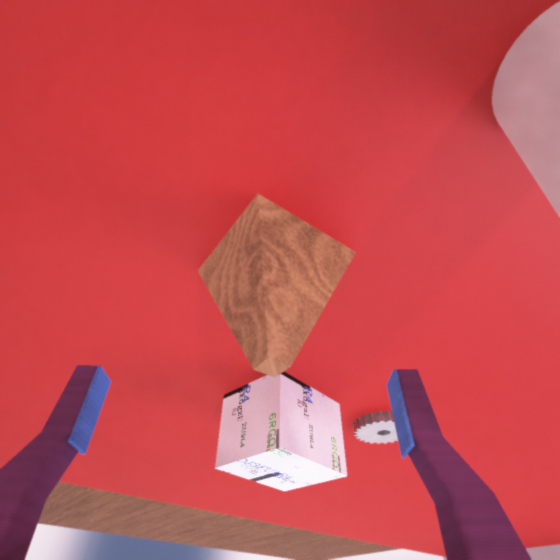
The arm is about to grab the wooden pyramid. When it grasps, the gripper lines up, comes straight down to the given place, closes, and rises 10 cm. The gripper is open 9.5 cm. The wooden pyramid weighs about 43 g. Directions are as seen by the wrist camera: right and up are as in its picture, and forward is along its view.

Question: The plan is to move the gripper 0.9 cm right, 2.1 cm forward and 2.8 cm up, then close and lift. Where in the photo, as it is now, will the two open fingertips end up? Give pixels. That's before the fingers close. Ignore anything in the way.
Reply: (155, 288) and (396, 290)

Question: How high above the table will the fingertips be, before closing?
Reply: 3.3 cm

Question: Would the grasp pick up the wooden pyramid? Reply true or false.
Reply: false

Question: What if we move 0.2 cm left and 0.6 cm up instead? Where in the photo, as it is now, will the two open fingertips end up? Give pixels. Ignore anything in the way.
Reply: (100, 356) and (383, 359)

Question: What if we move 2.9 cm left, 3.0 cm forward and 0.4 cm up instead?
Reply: (70, 345) and (298, 348)

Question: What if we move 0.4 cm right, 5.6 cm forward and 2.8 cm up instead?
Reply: (169, 287) and (364, 289)

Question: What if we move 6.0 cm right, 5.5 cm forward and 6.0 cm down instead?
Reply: (283, 468) and (478, 470)
